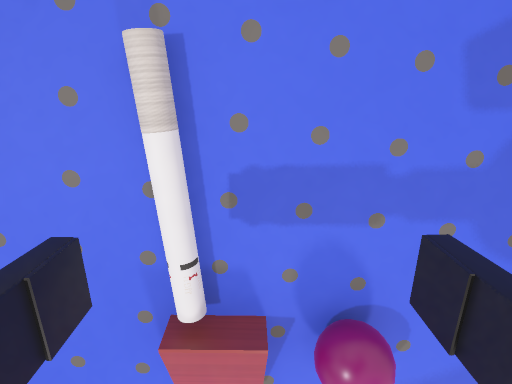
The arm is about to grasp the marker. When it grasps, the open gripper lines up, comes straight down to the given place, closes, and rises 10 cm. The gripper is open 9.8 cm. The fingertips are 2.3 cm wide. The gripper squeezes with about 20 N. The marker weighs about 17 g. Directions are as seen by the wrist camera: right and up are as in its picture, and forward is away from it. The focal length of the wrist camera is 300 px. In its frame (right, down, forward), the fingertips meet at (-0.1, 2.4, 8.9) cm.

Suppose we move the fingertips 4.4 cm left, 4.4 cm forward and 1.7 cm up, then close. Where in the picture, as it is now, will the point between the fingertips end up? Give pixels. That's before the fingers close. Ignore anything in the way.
(153, 207)

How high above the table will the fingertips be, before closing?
2.1 cm

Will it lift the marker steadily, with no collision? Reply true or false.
false
